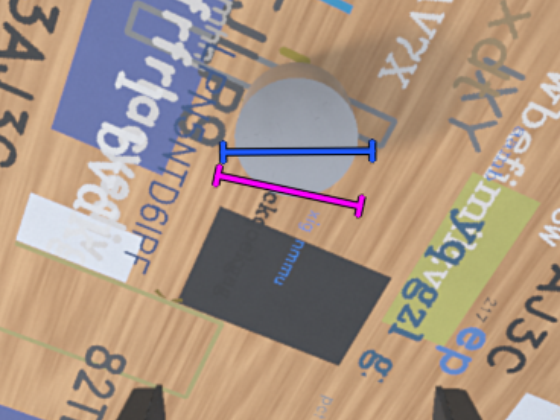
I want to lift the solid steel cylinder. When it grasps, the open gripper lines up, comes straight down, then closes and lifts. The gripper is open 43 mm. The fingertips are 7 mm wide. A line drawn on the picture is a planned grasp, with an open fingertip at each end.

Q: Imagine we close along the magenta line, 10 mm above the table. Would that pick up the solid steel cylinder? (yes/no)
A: no
